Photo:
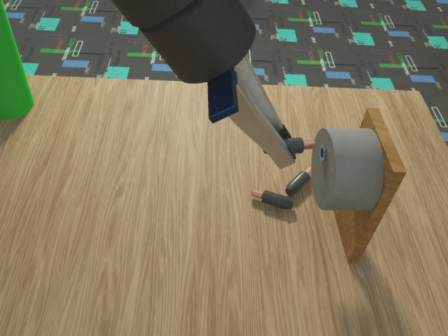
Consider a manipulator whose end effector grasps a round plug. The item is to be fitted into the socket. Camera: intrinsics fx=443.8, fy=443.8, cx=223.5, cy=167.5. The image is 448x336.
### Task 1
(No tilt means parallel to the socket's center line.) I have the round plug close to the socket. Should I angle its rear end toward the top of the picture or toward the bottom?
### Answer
Top

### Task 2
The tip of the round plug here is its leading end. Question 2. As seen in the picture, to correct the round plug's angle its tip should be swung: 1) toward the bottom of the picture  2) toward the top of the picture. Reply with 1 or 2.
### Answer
1

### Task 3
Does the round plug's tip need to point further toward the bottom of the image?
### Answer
Yes

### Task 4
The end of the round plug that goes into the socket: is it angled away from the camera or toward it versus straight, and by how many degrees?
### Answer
Away from the camera, 14°

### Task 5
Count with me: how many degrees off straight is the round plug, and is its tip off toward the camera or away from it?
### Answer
14 degrees, away from the camera.

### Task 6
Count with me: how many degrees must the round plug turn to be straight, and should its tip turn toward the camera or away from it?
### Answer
14 degrees, toward the camera.

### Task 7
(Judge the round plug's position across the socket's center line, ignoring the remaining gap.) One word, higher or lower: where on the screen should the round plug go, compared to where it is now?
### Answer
lower

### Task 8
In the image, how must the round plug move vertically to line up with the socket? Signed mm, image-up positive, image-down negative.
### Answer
-8 mm
